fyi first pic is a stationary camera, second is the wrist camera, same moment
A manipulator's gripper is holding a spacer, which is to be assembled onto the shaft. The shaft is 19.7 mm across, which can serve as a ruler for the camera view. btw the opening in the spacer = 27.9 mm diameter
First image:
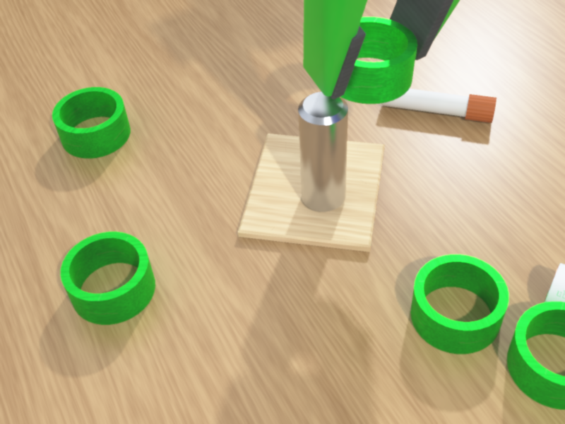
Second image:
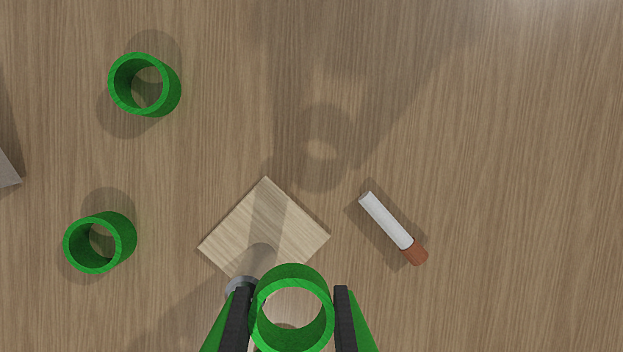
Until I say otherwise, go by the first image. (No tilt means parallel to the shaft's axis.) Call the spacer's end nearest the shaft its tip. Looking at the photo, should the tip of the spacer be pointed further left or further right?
It should be pointed further right.
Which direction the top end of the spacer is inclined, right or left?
It is inclined to the right.
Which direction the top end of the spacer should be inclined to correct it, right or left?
It should be inclined to the left.
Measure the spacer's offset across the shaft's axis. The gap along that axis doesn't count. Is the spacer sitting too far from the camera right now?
Yes
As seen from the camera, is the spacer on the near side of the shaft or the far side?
far
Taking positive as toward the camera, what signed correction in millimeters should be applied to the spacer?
+13.5 mm
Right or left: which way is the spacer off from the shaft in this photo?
It's off to the right.
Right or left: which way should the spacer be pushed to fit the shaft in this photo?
It should be pushed to the left.
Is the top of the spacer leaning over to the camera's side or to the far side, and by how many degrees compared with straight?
To the far side, 2 degrees.
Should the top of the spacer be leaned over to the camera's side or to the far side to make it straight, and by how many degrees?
To the camera's side, 2 degrees.
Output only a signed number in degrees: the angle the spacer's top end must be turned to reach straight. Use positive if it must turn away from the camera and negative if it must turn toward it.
-2
